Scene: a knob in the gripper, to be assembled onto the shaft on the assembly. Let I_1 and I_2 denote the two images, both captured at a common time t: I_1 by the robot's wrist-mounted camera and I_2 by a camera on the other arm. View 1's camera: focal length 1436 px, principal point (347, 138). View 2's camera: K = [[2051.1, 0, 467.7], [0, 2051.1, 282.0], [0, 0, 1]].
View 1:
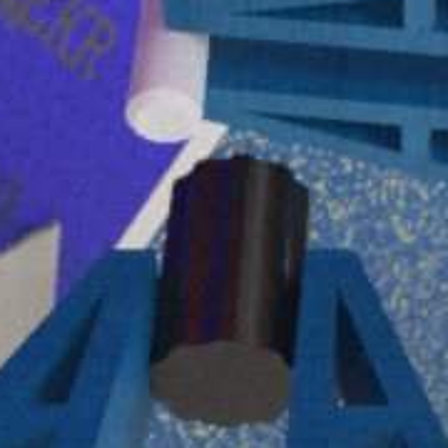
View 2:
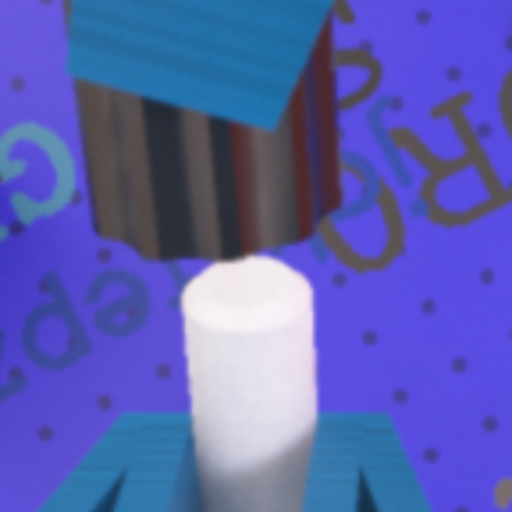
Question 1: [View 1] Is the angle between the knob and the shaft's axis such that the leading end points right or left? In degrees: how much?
Right, 1°

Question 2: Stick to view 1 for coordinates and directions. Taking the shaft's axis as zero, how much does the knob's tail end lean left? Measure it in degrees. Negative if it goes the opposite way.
1

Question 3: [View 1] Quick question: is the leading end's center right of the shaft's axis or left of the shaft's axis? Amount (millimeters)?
Right, 9 mm

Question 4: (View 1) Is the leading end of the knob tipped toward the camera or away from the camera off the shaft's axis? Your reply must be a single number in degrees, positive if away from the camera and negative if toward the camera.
-1

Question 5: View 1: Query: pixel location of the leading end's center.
(241, 200)

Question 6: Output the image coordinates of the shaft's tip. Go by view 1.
(163, 122)

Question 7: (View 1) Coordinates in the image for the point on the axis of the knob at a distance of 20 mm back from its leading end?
(228, 356)

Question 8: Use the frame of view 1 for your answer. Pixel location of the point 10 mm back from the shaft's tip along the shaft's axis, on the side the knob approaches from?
(155, 188)

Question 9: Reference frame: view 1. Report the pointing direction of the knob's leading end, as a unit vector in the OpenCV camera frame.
[0.01, -0.73, 0.68]

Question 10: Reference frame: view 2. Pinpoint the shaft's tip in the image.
(246, 281)

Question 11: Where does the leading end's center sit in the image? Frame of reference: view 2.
(216, 199)

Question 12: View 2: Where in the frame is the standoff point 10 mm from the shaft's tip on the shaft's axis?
(237, 150)

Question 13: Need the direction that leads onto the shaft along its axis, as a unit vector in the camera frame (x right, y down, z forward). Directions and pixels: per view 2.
[0.00, 0.85, 0.53]

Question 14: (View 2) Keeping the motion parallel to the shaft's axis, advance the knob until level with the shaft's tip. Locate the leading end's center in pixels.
(228, 361)

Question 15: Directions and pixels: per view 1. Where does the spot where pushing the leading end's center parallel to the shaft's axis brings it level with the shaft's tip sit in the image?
(246, 123)
